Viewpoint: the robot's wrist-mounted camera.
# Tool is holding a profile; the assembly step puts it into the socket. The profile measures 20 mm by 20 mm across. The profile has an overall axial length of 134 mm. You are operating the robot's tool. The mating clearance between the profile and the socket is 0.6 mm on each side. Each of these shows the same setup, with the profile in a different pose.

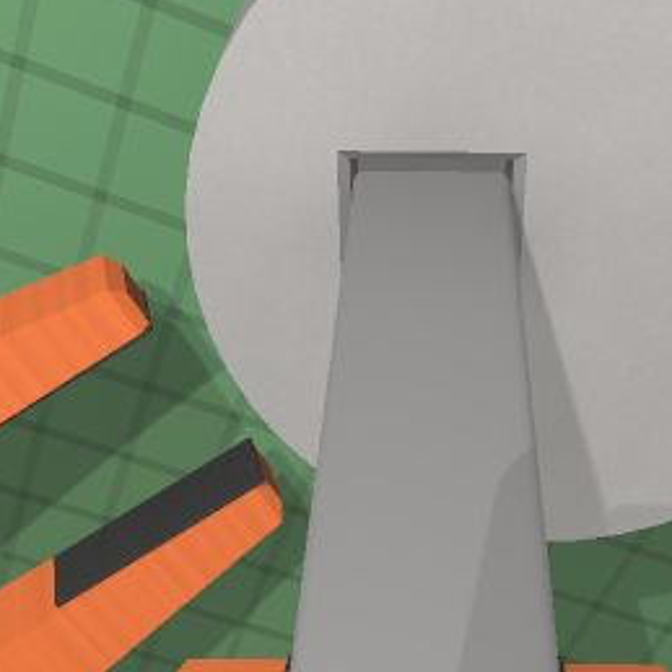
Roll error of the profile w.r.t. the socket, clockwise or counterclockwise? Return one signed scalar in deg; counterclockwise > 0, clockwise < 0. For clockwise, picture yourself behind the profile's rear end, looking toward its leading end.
0
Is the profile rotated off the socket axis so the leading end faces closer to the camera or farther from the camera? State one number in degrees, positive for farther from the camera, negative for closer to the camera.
0
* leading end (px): (430, 244)

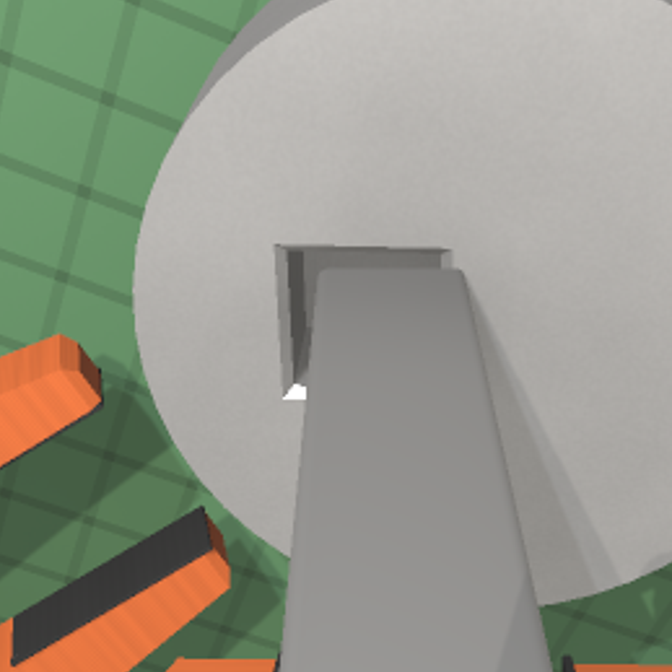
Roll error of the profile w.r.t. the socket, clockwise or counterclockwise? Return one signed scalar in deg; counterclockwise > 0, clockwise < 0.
0
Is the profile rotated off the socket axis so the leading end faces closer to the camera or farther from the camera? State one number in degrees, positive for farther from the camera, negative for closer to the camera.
8
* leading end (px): (391, 339)

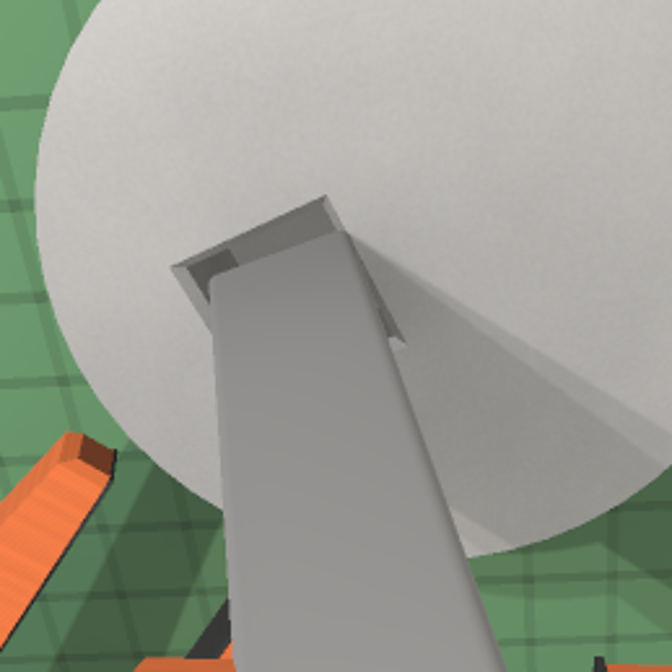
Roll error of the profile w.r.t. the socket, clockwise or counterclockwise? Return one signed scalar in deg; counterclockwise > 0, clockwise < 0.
-9
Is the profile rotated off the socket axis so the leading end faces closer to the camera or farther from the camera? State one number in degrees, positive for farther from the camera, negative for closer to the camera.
8
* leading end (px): (302, 319)

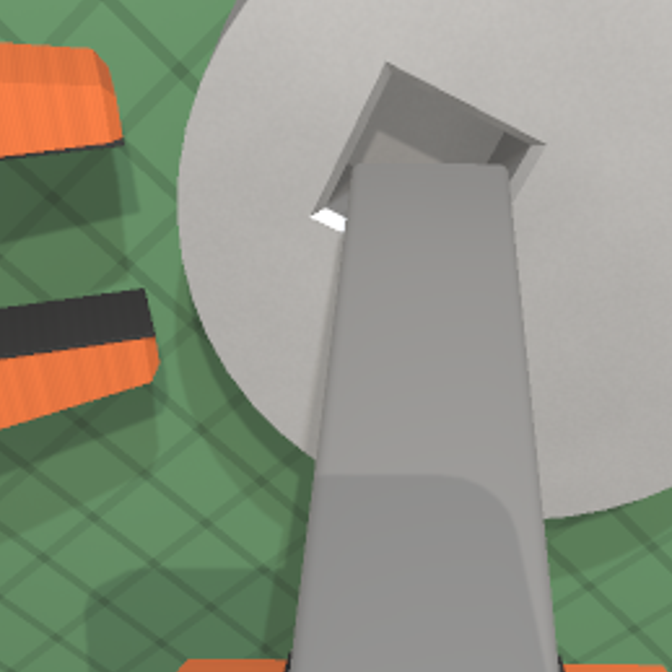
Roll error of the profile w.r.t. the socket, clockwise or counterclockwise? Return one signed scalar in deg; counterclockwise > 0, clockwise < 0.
27
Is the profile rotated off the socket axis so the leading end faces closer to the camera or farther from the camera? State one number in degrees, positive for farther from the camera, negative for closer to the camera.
-1
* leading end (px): (429, 236)

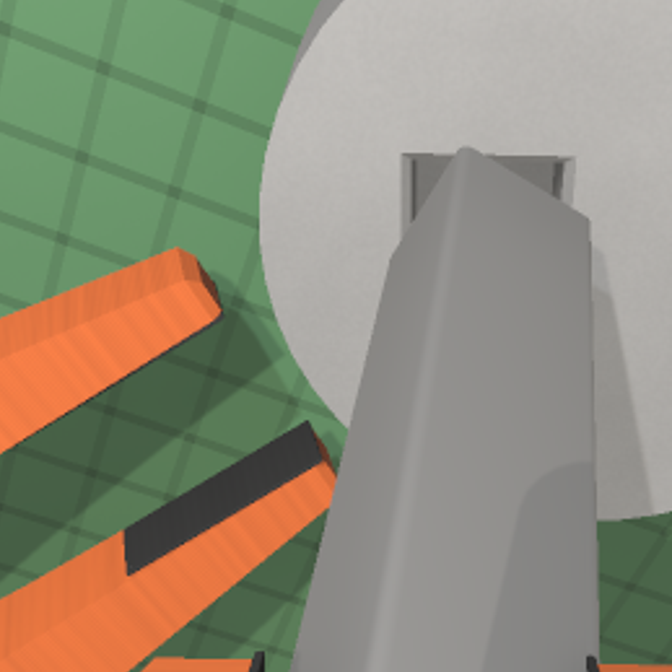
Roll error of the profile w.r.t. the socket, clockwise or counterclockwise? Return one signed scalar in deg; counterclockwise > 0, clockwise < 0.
-29
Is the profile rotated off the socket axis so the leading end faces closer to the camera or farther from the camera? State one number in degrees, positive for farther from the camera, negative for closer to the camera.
0
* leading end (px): (488, 243)

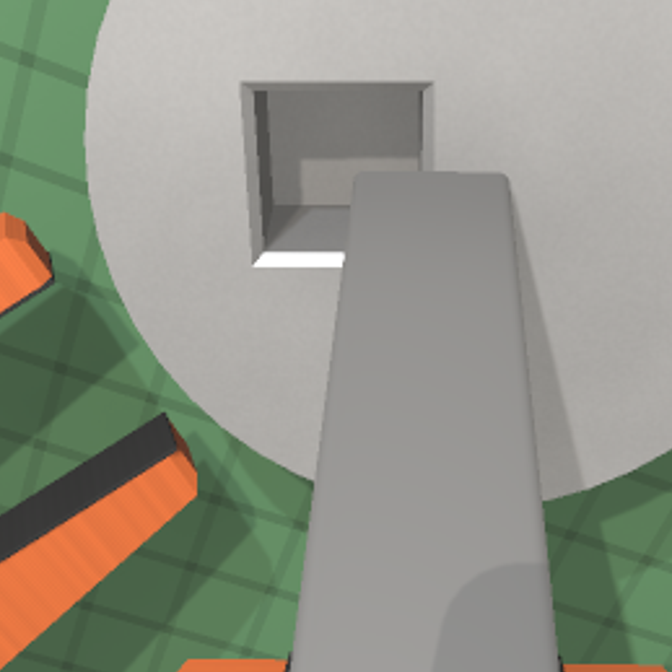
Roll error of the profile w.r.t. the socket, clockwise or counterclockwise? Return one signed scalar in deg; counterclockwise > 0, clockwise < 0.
0
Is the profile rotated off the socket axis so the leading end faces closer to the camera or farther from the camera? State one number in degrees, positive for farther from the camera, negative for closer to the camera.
-5
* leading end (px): (430, 244)

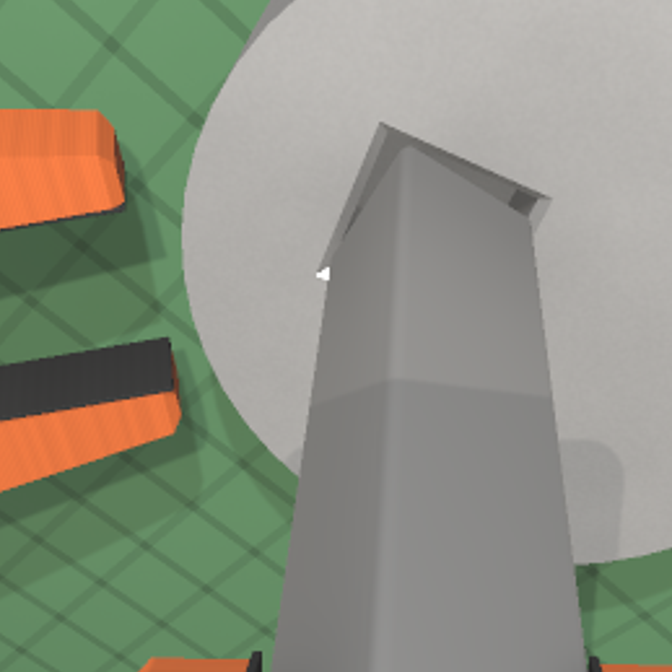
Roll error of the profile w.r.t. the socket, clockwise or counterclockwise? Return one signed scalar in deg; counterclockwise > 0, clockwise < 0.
-9
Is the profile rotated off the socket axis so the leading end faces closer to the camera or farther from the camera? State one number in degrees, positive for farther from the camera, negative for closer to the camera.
4
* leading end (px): (429, 244)

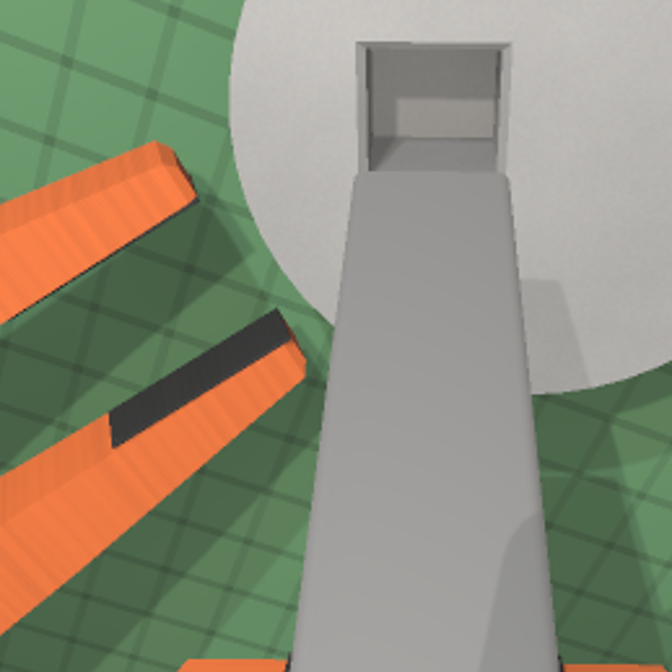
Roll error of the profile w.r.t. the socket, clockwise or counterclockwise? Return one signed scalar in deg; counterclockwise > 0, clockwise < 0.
0
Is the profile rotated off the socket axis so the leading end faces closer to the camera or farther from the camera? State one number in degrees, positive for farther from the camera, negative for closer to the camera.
0
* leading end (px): (430, 244)
